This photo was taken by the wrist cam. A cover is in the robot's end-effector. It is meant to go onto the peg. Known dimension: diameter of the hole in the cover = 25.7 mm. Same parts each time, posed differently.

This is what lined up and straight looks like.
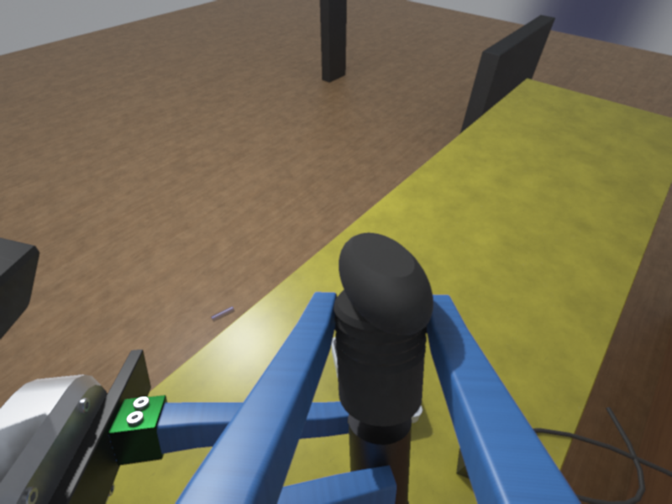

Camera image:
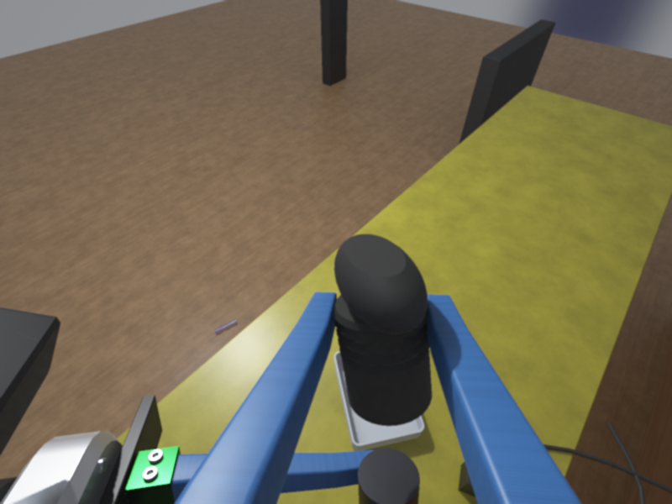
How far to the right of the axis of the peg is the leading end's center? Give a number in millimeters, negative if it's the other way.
-0.3
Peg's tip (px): [388, 474]
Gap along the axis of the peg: 35.9 mm

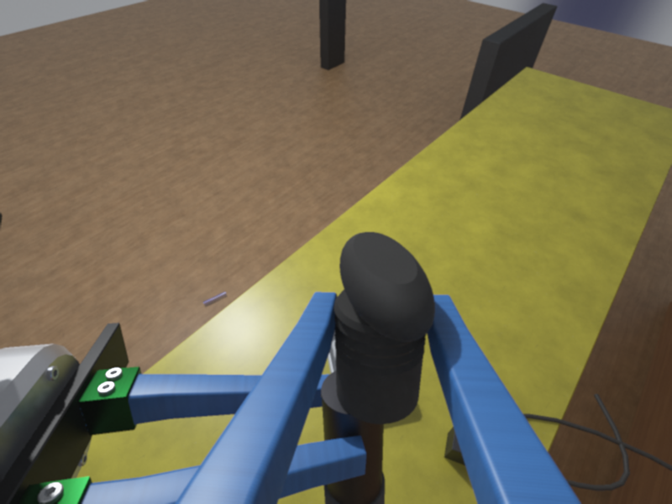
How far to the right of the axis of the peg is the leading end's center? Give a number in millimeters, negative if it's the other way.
9.0
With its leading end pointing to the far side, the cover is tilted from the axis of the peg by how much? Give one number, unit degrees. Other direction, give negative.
1.6
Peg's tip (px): [352, 388]
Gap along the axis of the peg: 0.6 mm

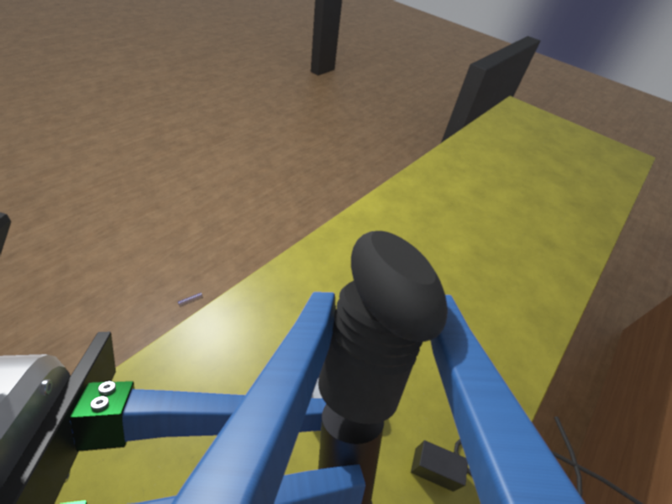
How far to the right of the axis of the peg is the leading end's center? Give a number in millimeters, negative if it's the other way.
0.7
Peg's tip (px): [353, 416]
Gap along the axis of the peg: 13.5 mm

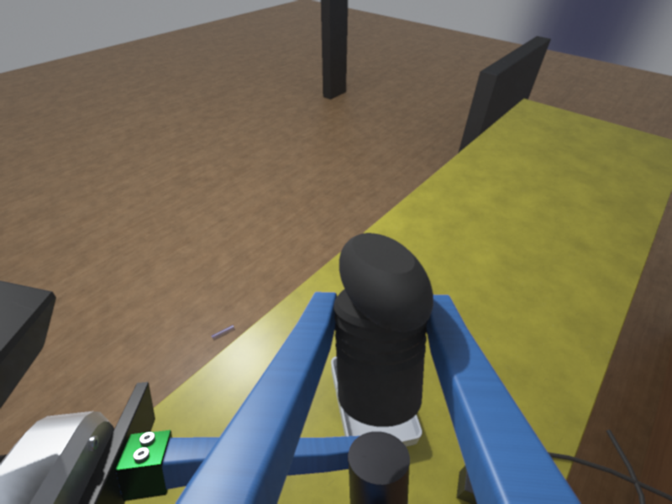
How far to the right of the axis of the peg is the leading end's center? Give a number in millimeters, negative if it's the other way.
0.1
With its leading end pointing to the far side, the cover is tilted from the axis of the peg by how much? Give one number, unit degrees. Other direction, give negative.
0.0
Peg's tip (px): [378, 455]
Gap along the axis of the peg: 29.4 mm

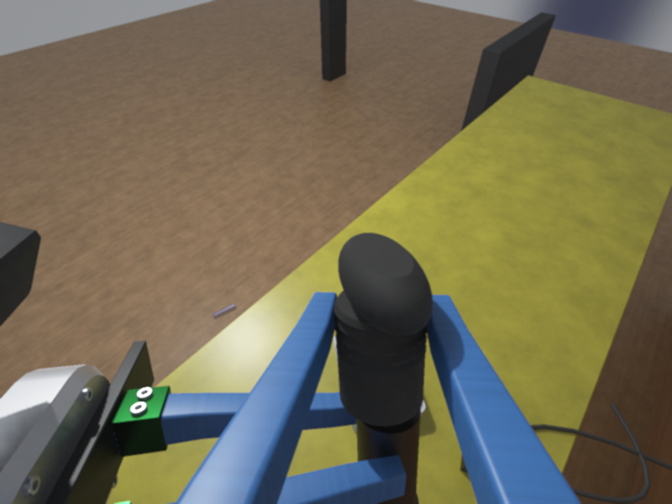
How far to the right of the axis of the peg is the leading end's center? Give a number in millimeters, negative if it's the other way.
-2.6
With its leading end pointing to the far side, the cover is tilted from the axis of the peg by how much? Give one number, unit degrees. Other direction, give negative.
0.1
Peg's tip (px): [388, 406]
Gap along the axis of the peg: 6.2 mm

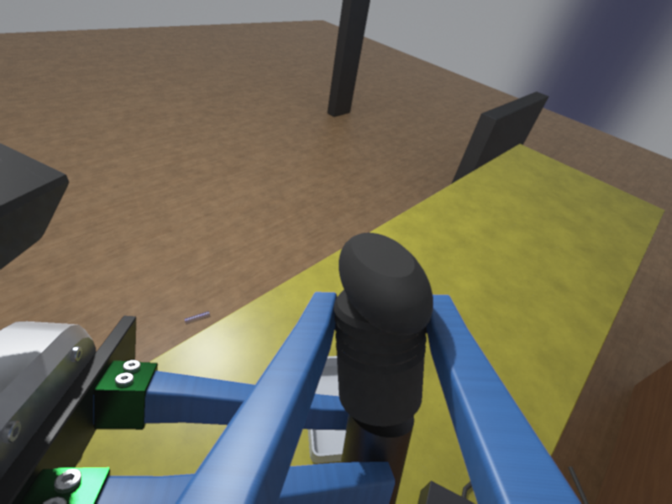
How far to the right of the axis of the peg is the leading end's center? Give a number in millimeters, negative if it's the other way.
-2.0
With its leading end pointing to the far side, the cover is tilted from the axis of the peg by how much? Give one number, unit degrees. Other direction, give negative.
7.2
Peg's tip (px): [381, 412]
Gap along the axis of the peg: 7.1 mm

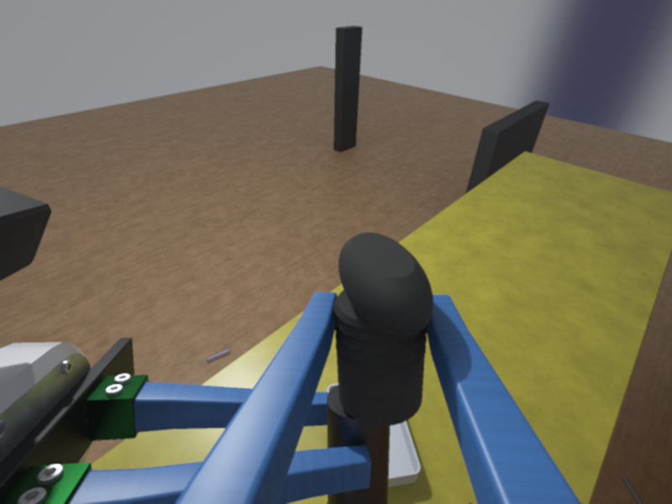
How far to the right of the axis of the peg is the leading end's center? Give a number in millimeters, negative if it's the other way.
7.7
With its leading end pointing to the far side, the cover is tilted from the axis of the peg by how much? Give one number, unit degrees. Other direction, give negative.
10.3
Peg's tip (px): [358, 398]
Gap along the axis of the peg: 3.6 mm
